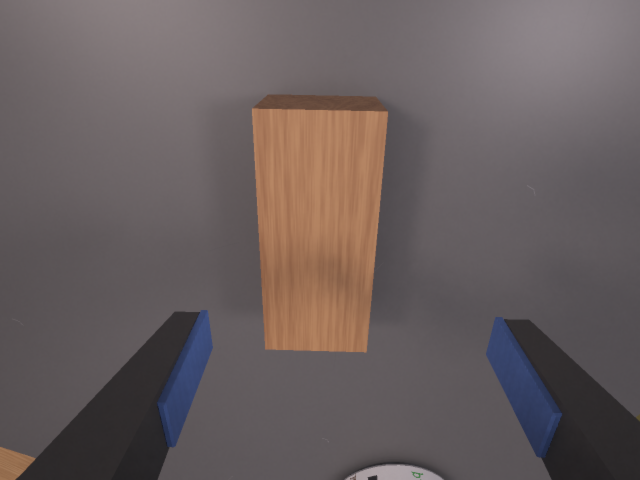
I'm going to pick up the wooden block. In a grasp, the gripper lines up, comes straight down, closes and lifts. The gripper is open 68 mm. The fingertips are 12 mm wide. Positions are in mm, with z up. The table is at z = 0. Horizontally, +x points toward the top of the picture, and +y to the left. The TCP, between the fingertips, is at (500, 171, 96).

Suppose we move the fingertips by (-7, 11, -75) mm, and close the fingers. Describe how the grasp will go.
It's held firmly, and lifts cleanly.
